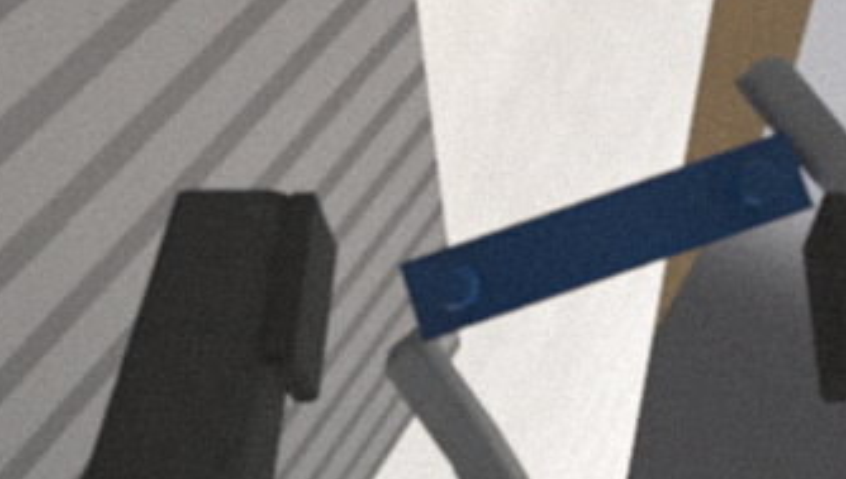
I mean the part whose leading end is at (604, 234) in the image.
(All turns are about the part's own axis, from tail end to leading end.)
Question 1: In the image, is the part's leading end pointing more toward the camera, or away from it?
toward
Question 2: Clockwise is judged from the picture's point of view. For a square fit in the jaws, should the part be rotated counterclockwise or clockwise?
counterclockwise
